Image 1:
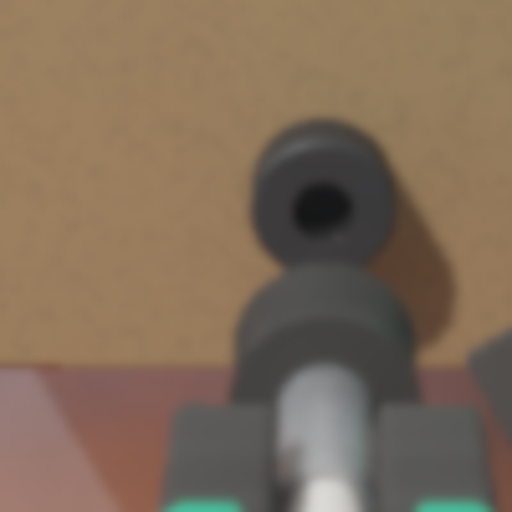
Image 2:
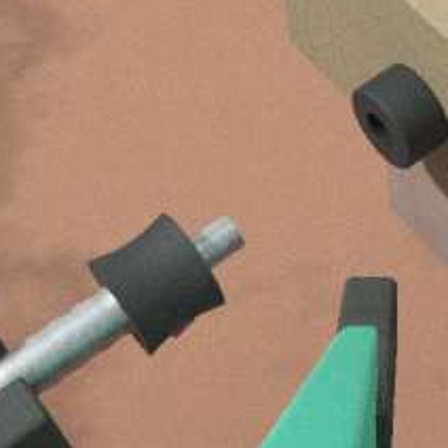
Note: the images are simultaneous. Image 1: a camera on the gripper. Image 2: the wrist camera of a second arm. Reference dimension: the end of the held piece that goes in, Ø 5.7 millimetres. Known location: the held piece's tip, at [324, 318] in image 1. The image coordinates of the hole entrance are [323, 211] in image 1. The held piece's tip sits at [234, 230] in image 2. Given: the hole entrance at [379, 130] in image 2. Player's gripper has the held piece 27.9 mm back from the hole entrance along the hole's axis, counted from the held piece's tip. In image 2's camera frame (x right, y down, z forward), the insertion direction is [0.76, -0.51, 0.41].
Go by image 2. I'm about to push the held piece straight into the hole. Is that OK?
Yes. It's lined up and straight, so push it straight in.
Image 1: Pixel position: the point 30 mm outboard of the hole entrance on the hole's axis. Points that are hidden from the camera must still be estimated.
[324, 323]
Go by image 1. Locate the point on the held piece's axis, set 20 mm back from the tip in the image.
[325, 410]
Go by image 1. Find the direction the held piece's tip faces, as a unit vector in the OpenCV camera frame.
[-0.02, -0.24, 0.97]
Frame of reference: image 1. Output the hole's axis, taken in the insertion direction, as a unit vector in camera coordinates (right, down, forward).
[-0.02, -0.25, 0.97]
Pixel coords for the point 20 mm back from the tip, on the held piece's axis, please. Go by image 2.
[117, 309]
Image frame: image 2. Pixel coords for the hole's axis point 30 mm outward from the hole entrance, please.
[222, 237]
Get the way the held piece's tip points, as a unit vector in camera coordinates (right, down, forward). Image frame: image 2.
[0.76, -0.51, 0.41]
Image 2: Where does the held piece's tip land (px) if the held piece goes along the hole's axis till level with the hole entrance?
[379, 131]
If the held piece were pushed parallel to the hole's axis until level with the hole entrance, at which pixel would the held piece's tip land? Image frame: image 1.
[323, 214]
